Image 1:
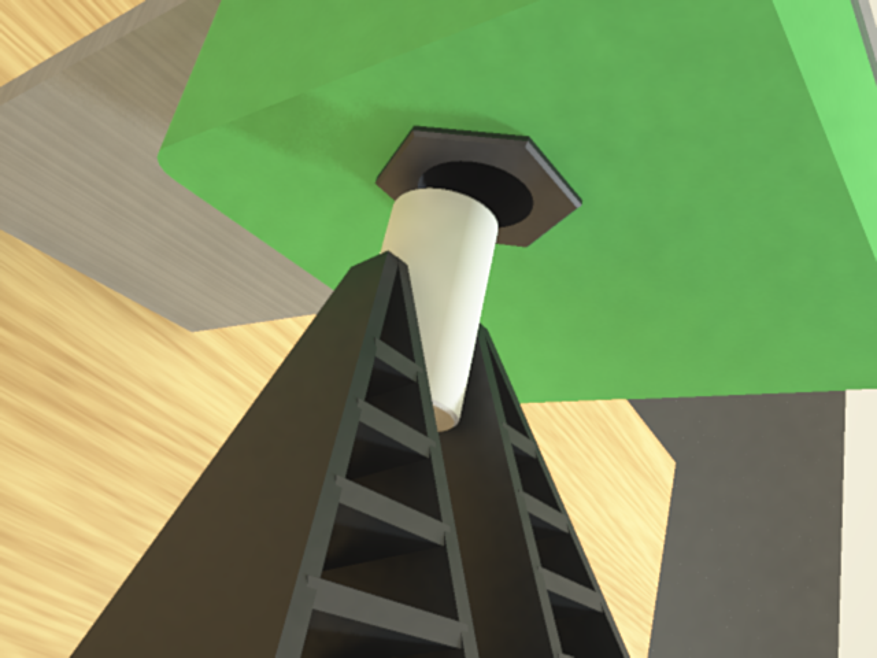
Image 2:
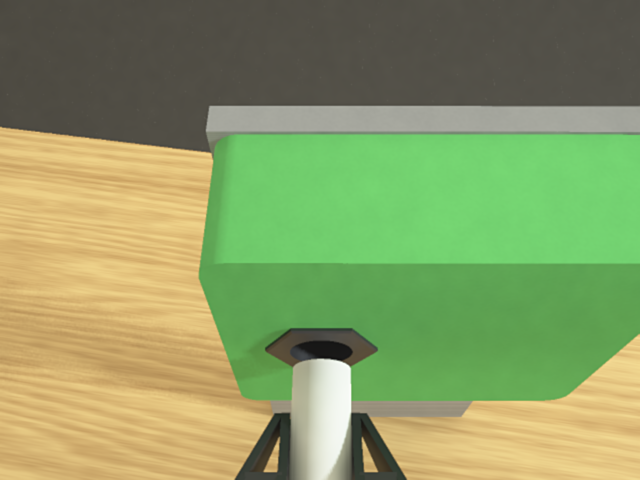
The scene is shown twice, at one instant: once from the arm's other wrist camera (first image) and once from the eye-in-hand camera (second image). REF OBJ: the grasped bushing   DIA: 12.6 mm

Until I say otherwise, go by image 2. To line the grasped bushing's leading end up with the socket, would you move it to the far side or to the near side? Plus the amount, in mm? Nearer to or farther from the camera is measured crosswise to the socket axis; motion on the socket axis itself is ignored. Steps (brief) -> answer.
Image 2: tip at (321, 369), socket at (321, 352)
Image 1: tip at (444, 220), socket at (475, 196)
Let g be the gap along the axis, d the offset away from image 2's camera, and s the offset to the right in image 2
s ≈ 0.1 mm
In image 2 it looks 3.6 mm out along the axis: 0.93 g + 0.36 d = 3.6
In image 1 it looks -2.9 mm across the axis (right is positive): -0.76 d + 0.65 s = -2.9
Solving: g = 2.4 mm, d = 3.9 mm
Answer: 3.9 mm to the near side
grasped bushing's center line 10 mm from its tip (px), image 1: (427, 295)
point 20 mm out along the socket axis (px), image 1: (441, 354)
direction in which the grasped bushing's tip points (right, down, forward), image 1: [0.20, -0.89, 0.41]
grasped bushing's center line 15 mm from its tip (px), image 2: (320, 440)
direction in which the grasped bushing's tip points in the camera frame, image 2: [0.01, -0.84, 0.54]
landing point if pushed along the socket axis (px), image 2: (321, 359)
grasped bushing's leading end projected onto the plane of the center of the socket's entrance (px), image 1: (448, 203)
